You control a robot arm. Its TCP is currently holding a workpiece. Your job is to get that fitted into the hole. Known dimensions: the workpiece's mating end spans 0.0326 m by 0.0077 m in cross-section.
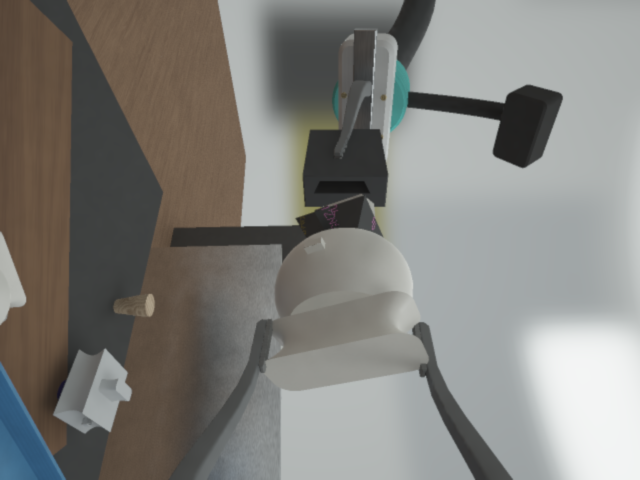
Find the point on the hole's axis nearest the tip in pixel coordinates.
(341, 211)
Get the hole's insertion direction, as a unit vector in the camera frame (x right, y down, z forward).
[0.05, -0.64, 0.77]
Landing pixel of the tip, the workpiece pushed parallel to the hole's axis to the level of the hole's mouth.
(342, 182)
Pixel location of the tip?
(342, 206)
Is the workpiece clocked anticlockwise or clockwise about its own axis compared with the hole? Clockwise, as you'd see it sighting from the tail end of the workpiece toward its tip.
Anticlockwise
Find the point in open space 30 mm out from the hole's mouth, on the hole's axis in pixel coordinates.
(341, 217)
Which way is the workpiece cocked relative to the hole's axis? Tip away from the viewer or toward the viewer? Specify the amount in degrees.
0.7° toward
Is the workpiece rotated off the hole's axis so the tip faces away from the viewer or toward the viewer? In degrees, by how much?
0.7° toward
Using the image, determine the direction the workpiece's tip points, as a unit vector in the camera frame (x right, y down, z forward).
[0.05, -0.65, 0.76]
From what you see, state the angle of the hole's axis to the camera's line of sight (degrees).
32.1
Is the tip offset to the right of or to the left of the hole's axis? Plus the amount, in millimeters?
0.5 mm right
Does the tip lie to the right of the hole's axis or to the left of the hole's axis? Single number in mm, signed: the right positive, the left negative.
0.5
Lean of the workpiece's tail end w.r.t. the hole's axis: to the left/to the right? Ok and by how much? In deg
0.1° left
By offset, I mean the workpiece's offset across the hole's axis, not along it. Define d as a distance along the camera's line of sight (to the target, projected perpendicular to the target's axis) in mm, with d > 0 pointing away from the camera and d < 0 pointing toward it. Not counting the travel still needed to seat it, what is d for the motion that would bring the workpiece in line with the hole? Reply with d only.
3.6
